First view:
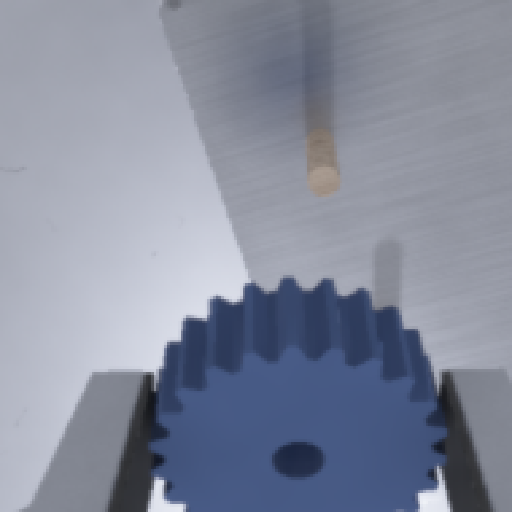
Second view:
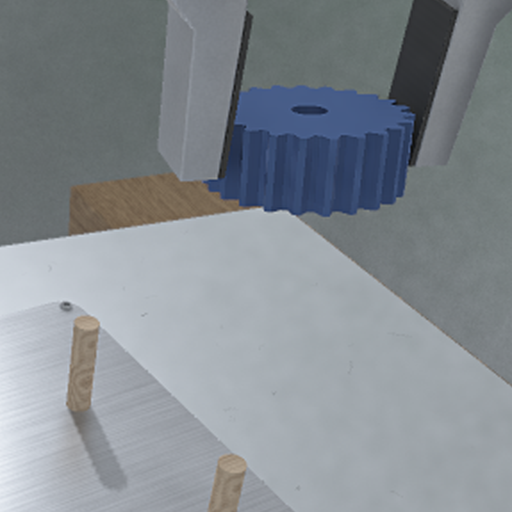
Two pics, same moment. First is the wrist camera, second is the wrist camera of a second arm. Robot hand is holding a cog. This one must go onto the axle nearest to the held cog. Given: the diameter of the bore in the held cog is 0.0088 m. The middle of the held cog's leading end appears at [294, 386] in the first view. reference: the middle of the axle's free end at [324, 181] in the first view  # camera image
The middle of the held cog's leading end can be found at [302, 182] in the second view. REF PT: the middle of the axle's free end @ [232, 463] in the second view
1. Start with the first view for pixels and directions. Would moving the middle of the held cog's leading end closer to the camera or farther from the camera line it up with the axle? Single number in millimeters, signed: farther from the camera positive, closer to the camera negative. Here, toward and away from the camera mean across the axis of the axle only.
-9.2
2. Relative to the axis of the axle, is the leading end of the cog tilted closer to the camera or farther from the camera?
Closer
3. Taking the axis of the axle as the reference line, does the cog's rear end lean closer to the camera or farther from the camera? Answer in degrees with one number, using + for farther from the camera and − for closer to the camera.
+10.8
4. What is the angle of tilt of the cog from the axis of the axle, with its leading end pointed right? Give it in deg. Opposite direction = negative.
-1.4
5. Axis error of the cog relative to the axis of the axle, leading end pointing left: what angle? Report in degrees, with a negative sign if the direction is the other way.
+1.4
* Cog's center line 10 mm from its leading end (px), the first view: [296, 425]
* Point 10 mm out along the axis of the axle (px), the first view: [325, 195]
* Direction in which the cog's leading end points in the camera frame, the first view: [0.01, -0.58, 0.81]
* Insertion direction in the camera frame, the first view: [0.04, -0.42, 0.91]
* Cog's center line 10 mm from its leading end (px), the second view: [306, 143]
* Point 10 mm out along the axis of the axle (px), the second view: [238, 436]
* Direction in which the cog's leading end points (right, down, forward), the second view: [-0.01, 0.87, 0.49]
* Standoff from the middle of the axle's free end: 83.0 mm
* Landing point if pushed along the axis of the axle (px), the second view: [245, 438]
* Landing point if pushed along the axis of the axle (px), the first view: [292, 216]
